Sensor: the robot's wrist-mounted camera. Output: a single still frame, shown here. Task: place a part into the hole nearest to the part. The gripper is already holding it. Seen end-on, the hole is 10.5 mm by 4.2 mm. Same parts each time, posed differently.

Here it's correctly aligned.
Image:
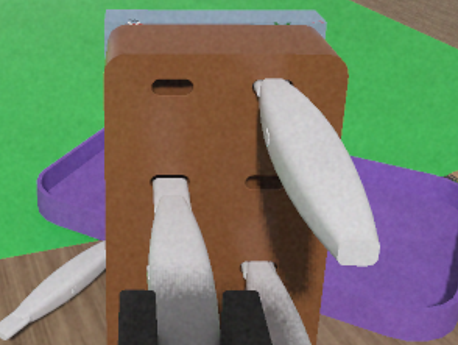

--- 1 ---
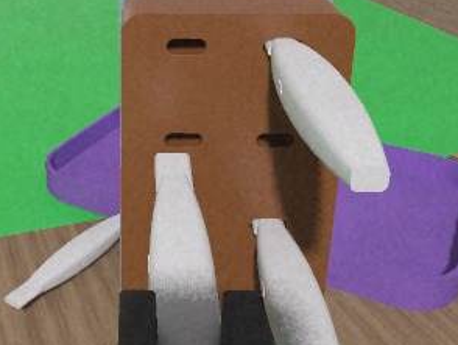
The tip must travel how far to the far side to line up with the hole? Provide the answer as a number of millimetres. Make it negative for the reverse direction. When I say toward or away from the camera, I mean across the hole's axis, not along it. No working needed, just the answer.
0.9

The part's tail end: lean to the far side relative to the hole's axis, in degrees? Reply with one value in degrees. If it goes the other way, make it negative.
7

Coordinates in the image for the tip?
(172, 157)

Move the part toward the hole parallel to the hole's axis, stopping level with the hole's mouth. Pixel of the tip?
(170, 139)

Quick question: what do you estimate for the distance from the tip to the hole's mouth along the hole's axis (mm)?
10.4

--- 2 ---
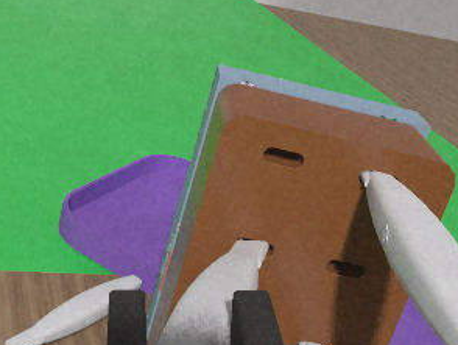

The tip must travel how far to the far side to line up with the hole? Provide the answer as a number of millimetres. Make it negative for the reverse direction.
2.1

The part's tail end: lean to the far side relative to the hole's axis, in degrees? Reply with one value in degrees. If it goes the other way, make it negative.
-16

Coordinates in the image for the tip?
(251, 245)

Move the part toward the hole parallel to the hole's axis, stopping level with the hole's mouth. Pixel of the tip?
(251, 241)

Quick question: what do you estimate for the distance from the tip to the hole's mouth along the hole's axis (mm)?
2.0

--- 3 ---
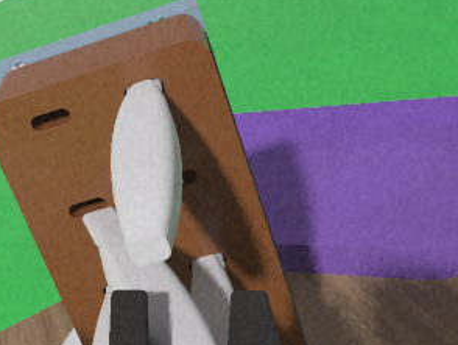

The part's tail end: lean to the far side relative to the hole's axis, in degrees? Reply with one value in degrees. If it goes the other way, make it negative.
-9

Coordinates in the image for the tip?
(99, 214)

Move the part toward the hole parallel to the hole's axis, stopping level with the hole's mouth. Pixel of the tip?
(99, 209)

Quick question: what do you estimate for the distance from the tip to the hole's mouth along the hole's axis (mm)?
2.7

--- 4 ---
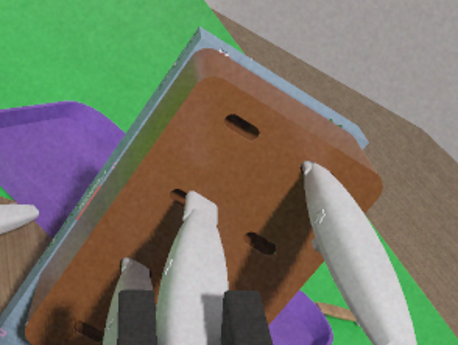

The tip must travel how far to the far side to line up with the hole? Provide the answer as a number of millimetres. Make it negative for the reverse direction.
5.2

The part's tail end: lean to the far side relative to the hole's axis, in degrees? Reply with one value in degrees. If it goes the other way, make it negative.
-4

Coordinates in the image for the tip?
(201, 201)

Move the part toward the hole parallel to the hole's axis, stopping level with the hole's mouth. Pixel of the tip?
(200, 184)

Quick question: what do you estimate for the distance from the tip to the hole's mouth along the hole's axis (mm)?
9.8

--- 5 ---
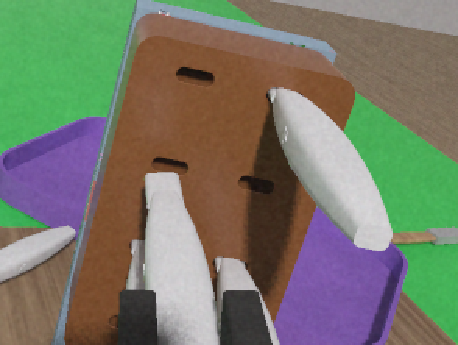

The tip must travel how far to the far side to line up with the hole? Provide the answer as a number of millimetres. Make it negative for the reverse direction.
2.5

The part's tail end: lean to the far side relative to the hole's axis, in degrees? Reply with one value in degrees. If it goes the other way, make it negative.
4

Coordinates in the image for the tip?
(161, 177)

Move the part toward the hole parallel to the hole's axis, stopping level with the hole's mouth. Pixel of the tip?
(159, 159)

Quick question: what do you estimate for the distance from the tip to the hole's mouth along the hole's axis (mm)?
10.7
